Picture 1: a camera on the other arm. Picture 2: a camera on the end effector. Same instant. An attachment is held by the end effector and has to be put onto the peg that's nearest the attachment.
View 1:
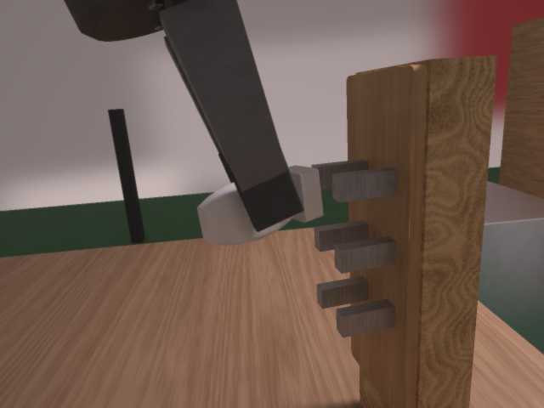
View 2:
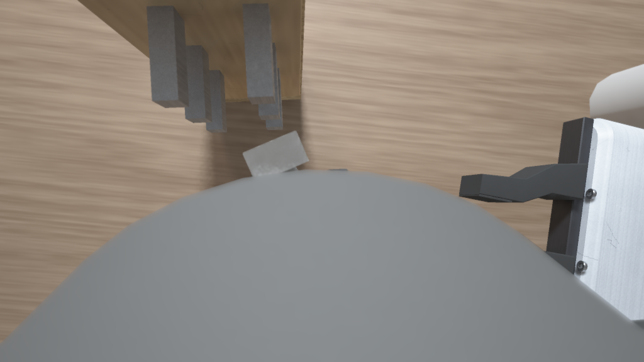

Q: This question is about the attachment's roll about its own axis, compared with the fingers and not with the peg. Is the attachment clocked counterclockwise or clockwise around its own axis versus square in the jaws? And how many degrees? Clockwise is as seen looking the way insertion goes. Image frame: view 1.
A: Clockwise, 1°
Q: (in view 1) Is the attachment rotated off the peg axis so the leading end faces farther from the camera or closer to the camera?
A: Farther
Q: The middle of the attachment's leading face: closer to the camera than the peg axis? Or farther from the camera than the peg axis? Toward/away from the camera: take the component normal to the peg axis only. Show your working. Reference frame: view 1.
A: View 1: leading end at (308, 190), peg at (335, 188)
View 2: leading end at (270, 142), peg at (262, 100)
Let g be the gap along the axis, d the offset away from view 1's camera, and s the offset downward in view 1
s ≈ -0.7 mm
In view 1 it looks 12.3 mm out along the axis: 0.93 g + 0.37 d = 12.3
In view 2 it looks 2.1 mm across the axis (right is positive): -0.95 d + 0.32 s = 2.1
Solving: g = 14.2 mm, d = -2.4 mm
So: Closer
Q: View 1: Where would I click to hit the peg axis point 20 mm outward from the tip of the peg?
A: (295, 193)
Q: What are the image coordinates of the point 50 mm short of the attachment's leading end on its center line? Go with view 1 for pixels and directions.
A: (210, 223)
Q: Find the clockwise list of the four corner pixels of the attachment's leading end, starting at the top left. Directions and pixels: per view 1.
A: (293, 164), (318, 168), (324, 216), (299, 209)
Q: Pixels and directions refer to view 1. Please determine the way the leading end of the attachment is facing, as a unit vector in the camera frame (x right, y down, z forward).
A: [0.82, -0.28, 0.50]
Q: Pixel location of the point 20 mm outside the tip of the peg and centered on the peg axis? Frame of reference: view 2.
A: (265, 159)
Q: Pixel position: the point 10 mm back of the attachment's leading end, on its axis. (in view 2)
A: (282, 169)
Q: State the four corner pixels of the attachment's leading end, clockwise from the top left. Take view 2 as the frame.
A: (241, 153), (296, 129), (295, 132), (249, 152)
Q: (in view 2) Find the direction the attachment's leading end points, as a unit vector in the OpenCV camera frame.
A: [-0.39, -0.91, -0.11]
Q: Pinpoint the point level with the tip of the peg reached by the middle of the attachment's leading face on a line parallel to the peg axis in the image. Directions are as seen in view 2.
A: (268, 99)
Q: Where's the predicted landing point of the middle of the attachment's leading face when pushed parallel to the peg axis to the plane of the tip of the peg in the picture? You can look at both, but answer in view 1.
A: (337, 186)
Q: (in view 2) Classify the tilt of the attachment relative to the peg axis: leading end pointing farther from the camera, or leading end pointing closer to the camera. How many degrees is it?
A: Closer, 3°
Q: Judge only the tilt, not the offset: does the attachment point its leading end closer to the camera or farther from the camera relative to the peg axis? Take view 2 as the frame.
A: Closer
